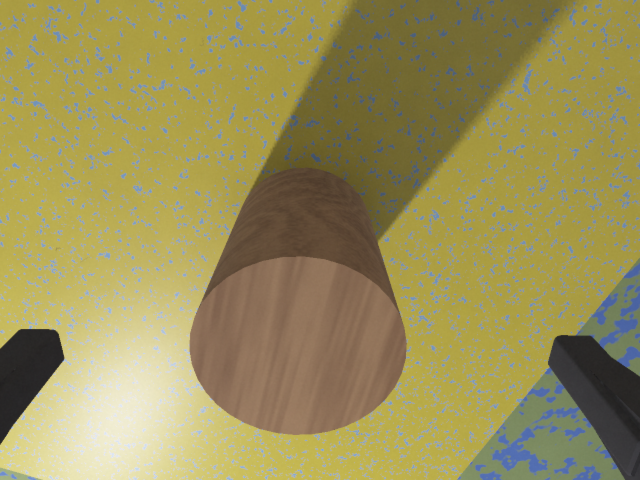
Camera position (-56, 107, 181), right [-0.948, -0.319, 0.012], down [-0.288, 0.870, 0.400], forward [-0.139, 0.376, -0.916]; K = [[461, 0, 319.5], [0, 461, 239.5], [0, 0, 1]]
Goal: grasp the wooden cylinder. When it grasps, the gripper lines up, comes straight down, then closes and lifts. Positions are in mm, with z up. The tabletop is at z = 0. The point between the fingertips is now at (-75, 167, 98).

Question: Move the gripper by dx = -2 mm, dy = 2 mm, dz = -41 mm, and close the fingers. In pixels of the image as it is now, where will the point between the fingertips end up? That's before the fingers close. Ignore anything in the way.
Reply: (314, 273)

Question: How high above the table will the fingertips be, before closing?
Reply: 57 mm

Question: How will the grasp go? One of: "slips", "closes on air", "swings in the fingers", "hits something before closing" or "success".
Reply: success

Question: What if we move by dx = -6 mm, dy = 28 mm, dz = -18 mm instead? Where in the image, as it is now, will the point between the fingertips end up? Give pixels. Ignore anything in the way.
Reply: (299, 390)
